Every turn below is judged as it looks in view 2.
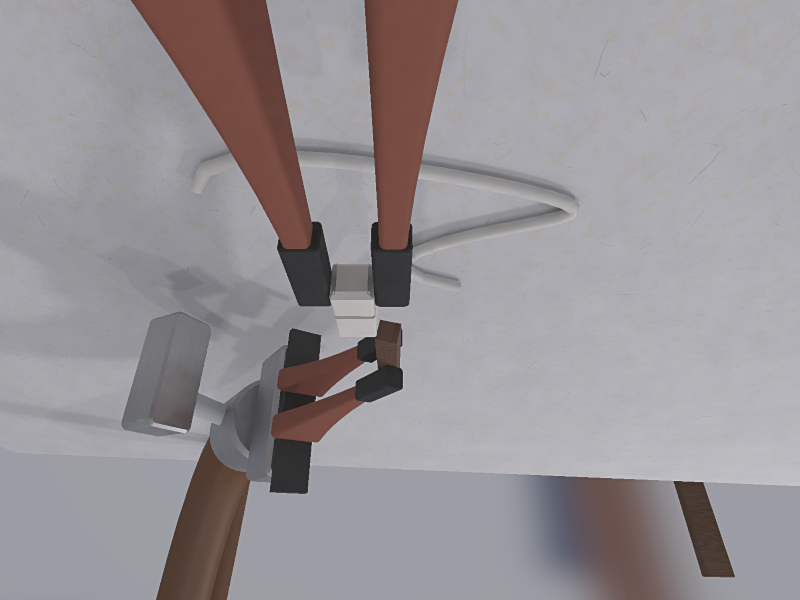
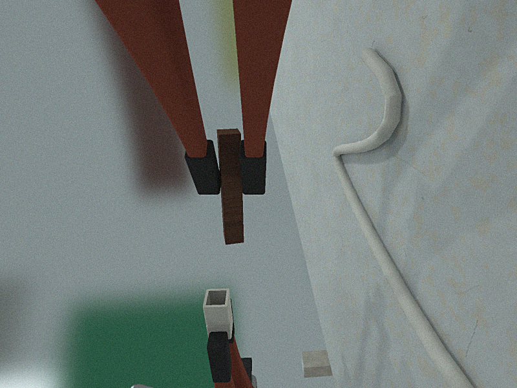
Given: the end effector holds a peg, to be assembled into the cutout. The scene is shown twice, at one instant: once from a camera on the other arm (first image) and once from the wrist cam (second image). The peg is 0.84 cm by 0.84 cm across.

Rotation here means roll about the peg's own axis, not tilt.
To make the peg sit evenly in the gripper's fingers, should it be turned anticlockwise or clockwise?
clockwise
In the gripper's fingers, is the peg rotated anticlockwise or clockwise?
anticlockwise
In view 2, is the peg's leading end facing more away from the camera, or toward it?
away
